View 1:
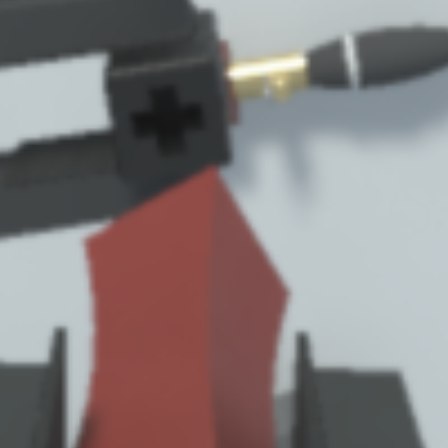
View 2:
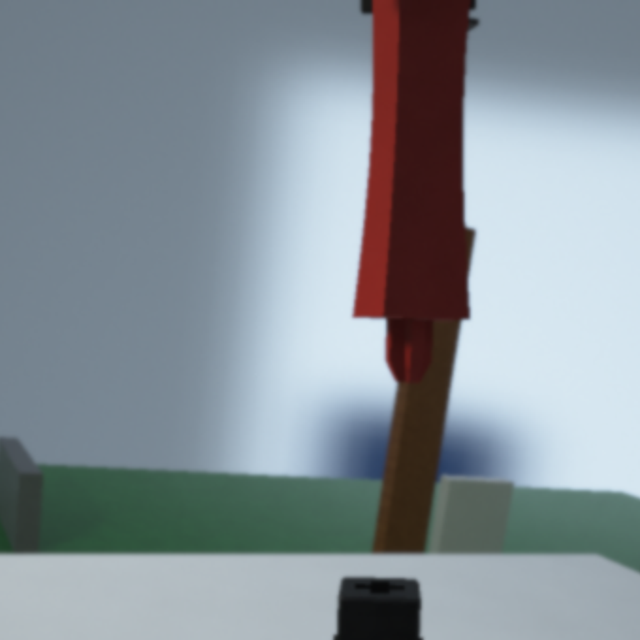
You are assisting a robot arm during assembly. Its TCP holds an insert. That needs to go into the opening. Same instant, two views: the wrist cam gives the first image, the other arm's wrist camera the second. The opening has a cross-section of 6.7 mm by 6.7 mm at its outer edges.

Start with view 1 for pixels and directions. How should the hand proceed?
Twist the insert 21° clockwise, as seen from its tail end. Shift the insert 2.0 mm to the left and 2.5 mm toward the top of the picture. Then push it straight in.
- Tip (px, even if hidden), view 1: (188, 234)
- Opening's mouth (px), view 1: (167, 121)
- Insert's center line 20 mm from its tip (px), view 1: (185, 318)
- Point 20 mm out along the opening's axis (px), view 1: (164, 180)
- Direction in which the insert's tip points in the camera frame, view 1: [-0.01, -0.21, 0.98]
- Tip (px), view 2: (407, 382)
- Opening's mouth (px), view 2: (379, 587)
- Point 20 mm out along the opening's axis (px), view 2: (384, 437)
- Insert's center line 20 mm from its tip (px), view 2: (413, 221)
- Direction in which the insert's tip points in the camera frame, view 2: [-0.03, 0.98, 0.18]
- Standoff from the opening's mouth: 27.1 mm
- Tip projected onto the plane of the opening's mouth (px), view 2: (400, 584)
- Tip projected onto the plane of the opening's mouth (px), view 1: (189, 147)
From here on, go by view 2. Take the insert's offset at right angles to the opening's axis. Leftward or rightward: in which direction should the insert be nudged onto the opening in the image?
Leftward
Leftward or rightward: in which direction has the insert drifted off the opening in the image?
Rightward
